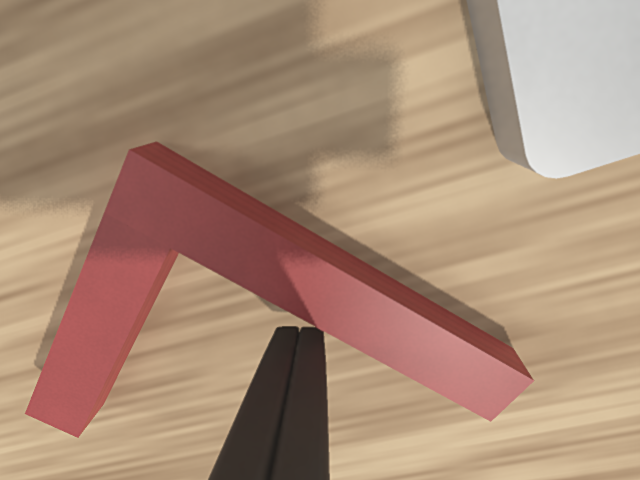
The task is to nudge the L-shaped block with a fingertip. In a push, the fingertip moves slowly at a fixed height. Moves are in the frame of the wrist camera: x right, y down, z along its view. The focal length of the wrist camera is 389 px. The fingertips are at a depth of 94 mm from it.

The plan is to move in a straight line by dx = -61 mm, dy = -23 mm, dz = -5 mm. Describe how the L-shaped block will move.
It slides along with almost no turn.
